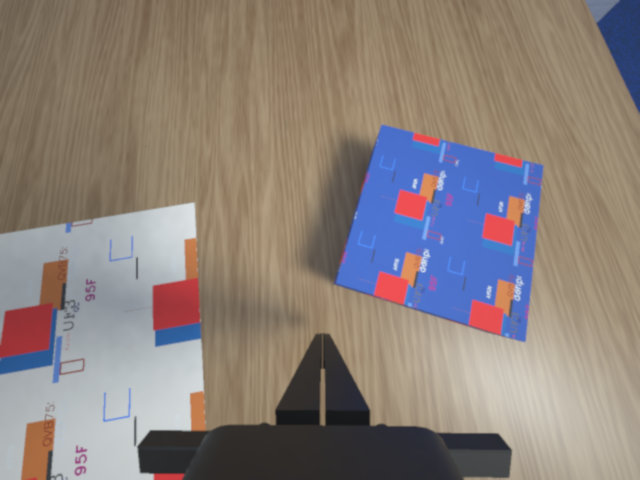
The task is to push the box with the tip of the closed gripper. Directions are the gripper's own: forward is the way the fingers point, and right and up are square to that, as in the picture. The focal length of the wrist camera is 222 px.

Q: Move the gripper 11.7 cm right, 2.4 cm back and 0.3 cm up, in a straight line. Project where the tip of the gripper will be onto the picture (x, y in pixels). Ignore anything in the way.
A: [565, 357]

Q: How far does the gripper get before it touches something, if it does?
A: All the way

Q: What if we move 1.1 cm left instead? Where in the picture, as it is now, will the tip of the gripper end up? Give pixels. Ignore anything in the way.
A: [304, 336]

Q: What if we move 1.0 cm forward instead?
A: [322, 327]
